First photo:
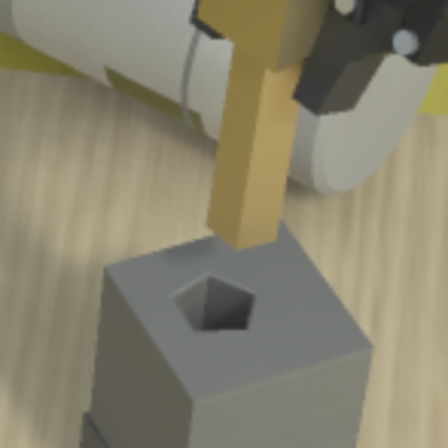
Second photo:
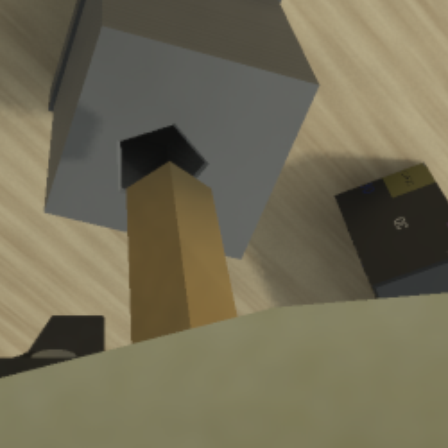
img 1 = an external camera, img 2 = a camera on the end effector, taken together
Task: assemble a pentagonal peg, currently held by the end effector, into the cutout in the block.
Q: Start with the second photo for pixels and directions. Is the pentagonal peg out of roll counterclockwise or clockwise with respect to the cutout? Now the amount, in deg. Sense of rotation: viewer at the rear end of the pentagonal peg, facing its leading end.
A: counterclockwise, 17°
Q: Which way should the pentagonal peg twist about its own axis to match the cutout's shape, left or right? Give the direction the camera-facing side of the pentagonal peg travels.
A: right
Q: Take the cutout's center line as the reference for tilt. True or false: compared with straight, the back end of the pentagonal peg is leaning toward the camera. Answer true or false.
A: true
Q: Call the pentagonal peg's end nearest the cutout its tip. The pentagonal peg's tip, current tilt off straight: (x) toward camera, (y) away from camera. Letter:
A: y
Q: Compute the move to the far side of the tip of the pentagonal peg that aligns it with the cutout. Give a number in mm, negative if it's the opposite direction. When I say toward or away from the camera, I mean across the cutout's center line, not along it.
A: +4.5
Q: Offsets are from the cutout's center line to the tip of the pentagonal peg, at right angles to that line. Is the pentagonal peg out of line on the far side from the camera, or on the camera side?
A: On the camera side, 4.5 mm.
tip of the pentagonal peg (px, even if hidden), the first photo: (242, 229)
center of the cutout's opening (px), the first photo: (215, 303)
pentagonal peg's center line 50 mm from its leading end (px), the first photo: (274, 33)
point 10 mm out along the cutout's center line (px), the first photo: (220, 268)
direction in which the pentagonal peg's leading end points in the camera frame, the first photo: [-0.08, 0.73, 0.68]
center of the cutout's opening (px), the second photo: (158, 165)
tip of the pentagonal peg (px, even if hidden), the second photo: (168, 197)
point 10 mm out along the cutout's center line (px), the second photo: (161, 194)
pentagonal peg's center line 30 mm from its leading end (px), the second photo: (180, 306)
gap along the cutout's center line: 18.3 mm
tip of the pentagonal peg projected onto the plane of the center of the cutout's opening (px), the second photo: (161, 144)
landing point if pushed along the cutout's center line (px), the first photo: (233, 294)
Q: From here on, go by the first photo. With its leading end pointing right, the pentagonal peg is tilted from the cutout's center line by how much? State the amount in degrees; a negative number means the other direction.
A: -1
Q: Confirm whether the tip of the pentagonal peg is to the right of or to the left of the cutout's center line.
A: right
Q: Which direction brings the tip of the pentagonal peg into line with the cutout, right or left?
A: left
